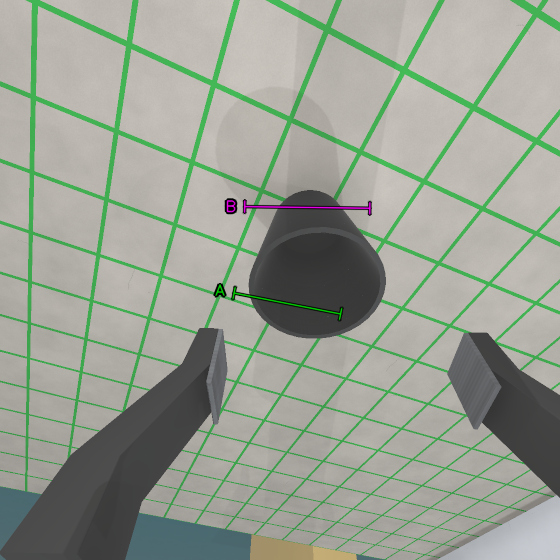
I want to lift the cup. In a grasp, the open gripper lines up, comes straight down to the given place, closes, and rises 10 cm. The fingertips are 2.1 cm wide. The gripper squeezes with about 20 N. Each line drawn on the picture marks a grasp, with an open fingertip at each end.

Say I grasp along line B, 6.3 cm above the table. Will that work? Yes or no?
No
